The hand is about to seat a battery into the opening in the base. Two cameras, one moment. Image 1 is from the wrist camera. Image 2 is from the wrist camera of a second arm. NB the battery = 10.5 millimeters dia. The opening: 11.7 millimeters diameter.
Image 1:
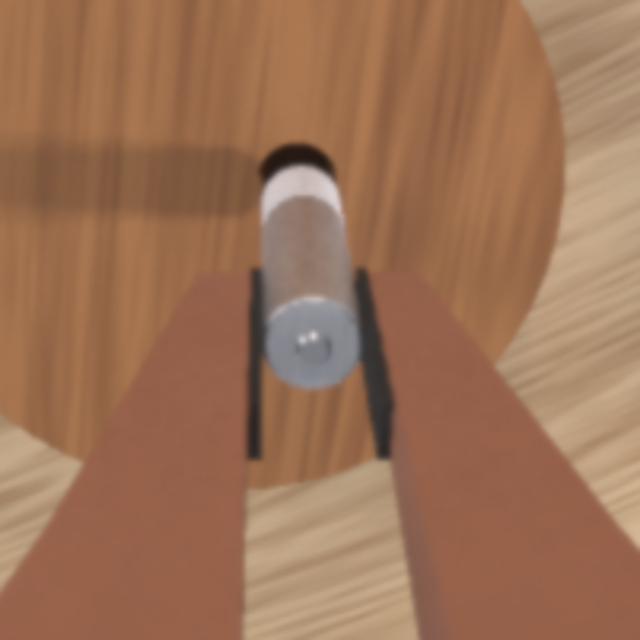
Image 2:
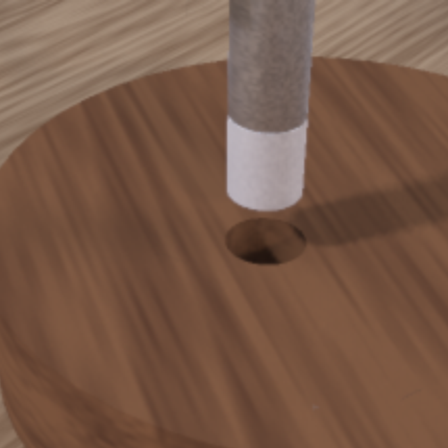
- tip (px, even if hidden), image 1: (300, 202)
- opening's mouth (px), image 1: (297, 181)
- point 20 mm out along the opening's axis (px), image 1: (301, 231)
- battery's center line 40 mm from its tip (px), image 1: (311, 328)
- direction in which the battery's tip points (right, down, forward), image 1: [0.00, -0.37, 0.93]
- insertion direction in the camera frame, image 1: [0.00, -0.37, 0.93]
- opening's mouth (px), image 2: (265, 241)
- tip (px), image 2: (264, 191)
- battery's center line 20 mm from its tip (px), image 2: (270, 51)
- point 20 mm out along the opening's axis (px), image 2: (271, 110)
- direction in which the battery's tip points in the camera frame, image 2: [-0.05, 0.69, 0.73]
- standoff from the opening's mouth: 7.7 mm
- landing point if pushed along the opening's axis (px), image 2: (262, 239)
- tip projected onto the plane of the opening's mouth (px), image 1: (298, 184)
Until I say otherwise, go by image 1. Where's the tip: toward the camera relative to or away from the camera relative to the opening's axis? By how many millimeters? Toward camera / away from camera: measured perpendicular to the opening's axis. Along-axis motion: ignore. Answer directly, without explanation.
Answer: away, 0.5 mm
